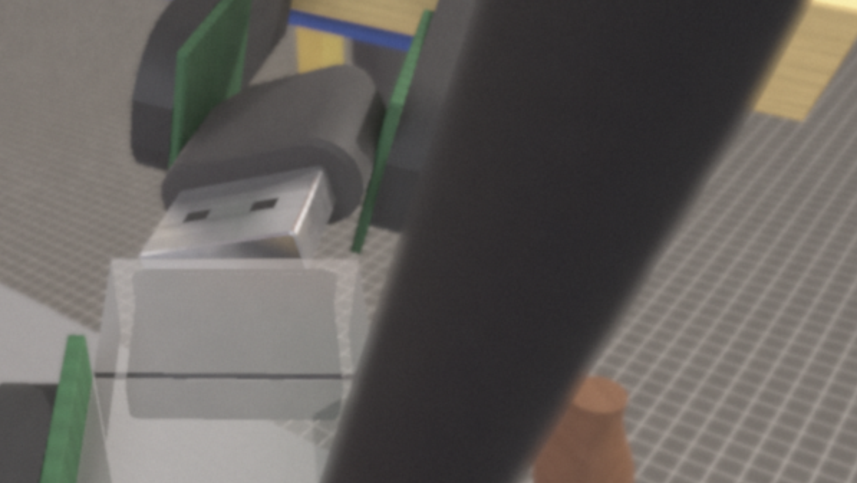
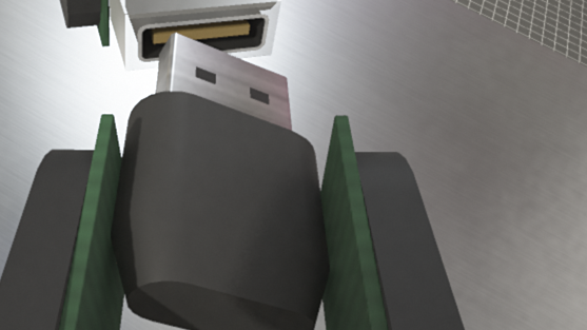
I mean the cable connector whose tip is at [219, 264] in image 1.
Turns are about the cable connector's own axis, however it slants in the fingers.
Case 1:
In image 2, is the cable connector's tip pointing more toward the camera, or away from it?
away
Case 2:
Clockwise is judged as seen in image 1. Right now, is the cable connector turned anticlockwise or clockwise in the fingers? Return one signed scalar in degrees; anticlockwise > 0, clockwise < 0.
28
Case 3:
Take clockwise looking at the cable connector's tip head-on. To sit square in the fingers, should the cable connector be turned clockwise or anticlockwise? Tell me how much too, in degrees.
clockwise, 28°
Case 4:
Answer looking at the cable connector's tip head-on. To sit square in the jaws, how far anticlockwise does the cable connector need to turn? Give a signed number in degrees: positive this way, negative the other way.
-28
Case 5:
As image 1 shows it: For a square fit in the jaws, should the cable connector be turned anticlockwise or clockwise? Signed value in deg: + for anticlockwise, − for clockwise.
-28
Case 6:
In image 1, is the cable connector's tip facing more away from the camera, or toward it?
toward
